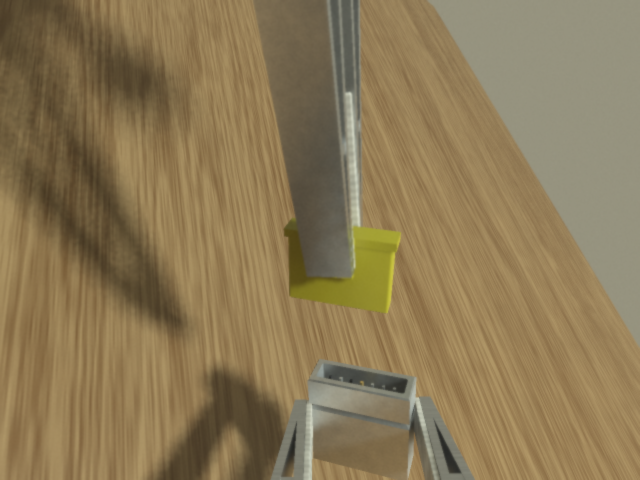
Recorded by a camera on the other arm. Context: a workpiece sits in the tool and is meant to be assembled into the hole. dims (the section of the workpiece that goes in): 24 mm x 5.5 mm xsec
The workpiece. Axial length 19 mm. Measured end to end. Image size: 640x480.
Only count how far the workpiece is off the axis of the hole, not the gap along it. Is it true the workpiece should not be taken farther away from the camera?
No
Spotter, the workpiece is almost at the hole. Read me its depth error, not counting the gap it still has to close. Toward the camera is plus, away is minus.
+3.5 mm
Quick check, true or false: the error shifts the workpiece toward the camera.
True
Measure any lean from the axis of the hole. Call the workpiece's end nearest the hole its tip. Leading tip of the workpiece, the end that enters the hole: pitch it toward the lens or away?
Toward the lens
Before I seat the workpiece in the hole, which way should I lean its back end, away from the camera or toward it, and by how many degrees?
Away from the camera, by 2 degrees.
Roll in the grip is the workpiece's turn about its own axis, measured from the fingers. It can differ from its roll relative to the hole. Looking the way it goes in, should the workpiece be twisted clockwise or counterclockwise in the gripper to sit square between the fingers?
It should be twisted counterclockwise in the gripper.
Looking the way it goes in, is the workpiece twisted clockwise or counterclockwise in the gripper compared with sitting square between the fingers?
It's twisted clockwise in the gripper.
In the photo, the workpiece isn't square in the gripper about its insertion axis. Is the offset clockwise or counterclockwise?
Clockwise
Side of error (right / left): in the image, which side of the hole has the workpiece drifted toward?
Left
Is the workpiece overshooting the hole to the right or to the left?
left
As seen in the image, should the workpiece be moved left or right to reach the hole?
Right
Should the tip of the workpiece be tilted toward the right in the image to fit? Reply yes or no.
yes
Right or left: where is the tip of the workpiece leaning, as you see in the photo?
left
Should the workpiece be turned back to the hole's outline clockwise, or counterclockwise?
clockwise
